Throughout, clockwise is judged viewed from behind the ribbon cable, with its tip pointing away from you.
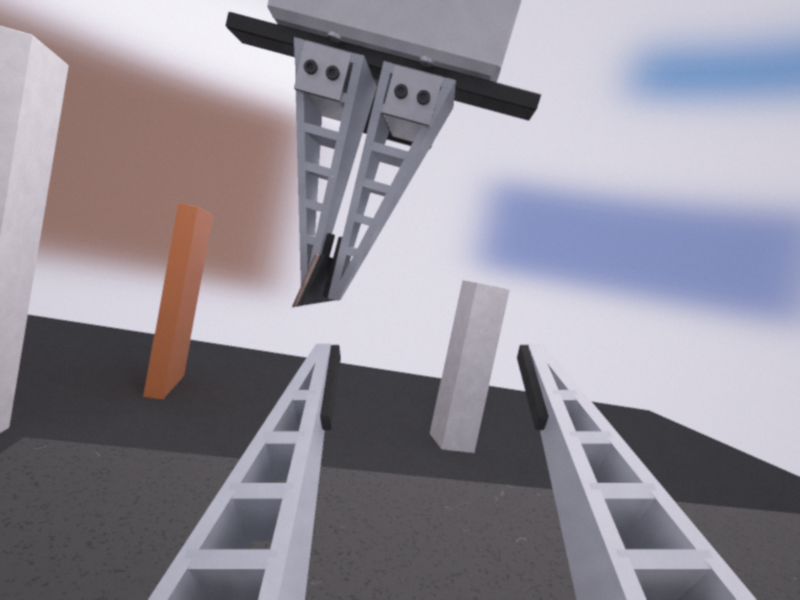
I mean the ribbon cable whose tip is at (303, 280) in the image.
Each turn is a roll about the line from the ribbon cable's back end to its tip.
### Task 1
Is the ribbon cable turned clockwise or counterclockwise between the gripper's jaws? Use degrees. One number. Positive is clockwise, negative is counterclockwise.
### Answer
-9

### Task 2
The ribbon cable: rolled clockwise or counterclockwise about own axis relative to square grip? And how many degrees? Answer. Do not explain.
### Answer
9 degrees counterclockwise

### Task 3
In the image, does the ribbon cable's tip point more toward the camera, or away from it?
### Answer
toward
